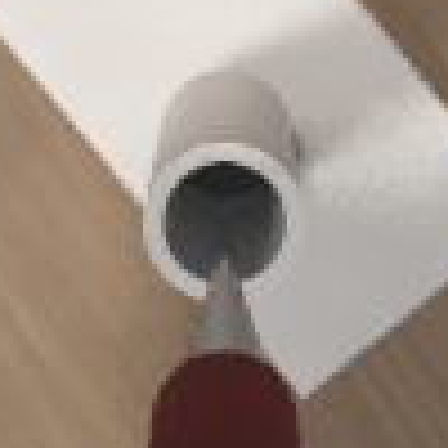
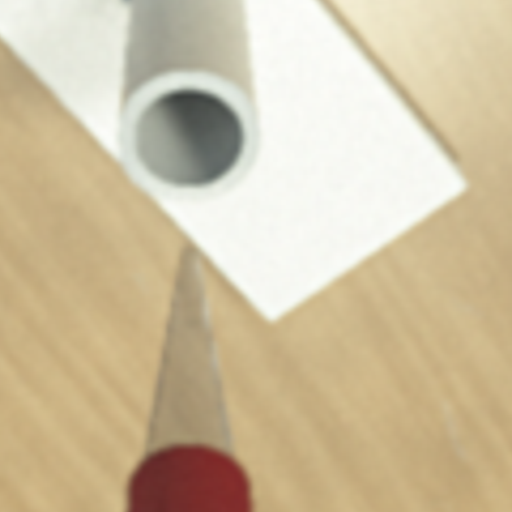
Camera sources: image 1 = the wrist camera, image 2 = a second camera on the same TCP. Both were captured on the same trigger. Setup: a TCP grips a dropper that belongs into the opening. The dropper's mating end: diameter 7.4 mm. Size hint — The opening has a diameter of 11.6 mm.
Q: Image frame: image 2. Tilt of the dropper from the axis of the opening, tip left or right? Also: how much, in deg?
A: 0°

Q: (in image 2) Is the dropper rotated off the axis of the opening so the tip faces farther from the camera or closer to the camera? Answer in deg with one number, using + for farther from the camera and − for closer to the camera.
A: 0

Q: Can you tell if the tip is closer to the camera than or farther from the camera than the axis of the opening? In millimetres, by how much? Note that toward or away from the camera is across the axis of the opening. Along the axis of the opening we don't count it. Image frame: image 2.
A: 1.7 mm farther

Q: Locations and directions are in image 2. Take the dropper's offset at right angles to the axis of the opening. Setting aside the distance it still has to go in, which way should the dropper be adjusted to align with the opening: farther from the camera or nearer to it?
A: Nearer
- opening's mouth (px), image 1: [224, 223]
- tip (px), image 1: [224, 266]
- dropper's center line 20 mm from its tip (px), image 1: [224, 343]
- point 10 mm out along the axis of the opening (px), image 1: [224, 251]
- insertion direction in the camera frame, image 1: [0.00, -0.06, 1.00]
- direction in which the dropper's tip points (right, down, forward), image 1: [0.00, -0.06, 1.00]
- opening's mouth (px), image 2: [189, 138]
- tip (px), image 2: [189, 251]
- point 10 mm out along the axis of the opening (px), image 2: [189, 182]
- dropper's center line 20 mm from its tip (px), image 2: [189, 373]
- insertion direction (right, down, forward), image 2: [0.00, -0.54, 0.84]
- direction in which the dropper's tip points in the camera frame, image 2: [0.00, -0.54, 0.84]
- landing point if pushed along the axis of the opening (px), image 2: [188, 153]
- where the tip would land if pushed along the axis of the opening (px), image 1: [225, 204]
